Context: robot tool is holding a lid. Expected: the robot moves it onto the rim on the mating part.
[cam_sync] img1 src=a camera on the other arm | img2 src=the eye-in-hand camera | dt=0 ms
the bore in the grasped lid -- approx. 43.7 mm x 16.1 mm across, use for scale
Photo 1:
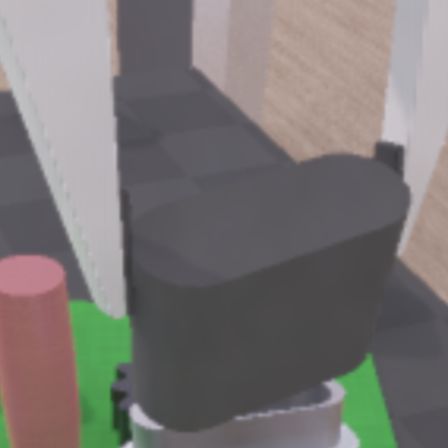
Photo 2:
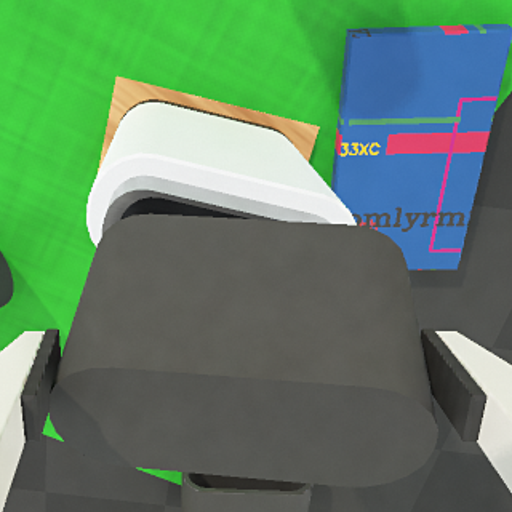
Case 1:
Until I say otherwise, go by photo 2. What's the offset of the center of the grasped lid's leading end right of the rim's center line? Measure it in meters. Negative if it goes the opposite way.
0.0022

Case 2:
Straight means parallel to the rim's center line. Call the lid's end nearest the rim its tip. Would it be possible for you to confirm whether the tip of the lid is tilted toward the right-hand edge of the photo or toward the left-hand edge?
It is tilted toward the right-hand edge.

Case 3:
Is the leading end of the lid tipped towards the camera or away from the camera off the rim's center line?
Towards

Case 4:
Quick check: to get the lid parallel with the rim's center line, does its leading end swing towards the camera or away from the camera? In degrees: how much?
17 deg away

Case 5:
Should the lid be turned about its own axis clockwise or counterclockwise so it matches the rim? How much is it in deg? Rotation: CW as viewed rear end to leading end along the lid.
13 deg clockwise

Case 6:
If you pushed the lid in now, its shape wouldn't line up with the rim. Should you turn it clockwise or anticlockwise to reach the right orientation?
Turn it clockwise.

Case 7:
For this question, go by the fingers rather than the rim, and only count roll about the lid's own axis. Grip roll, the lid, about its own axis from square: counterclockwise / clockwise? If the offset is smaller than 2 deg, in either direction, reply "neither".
neither

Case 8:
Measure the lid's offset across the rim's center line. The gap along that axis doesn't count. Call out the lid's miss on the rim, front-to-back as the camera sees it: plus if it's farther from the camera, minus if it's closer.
+1.4 mm
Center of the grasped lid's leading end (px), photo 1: [252, 366]
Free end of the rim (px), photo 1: [238, 401]
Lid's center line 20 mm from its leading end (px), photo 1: [265, 275]
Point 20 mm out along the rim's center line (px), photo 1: [240, 295]
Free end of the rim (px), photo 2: [228, 252]
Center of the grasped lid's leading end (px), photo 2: [247, 271]
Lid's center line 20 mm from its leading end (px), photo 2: [240, 365]
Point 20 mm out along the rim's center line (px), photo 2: [239, 299]
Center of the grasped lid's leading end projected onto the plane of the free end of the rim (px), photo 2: [243, 256]
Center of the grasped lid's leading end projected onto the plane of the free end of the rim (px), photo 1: [251, 399]

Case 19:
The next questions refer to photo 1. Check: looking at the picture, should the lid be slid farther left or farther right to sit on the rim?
Farther left

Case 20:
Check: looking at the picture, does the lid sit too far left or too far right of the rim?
Too far right
